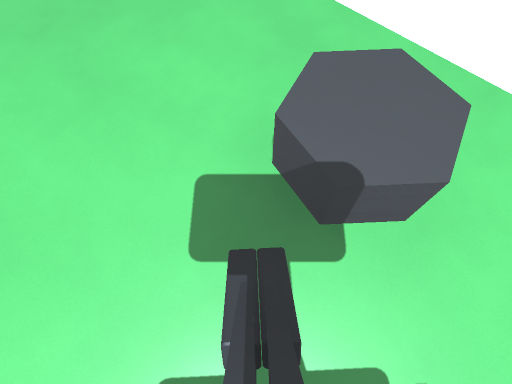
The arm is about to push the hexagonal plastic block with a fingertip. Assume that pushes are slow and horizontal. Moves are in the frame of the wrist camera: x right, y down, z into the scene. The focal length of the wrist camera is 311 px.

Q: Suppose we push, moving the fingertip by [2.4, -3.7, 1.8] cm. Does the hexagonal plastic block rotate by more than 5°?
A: Yes
